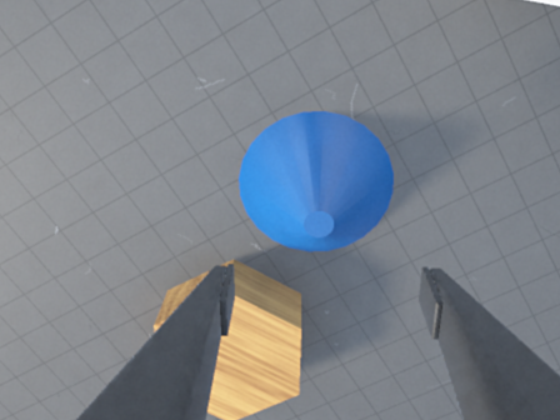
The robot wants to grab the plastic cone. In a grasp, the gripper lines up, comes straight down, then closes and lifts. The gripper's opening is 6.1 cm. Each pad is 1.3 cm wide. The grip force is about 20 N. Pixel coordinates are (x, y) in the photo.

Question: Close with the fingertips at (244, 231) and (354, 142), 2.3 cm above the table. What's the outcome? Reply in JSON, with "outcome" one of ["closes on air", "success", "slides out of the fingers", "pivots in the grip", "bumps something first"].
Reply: {"outcome": "slides out of the fingers"}
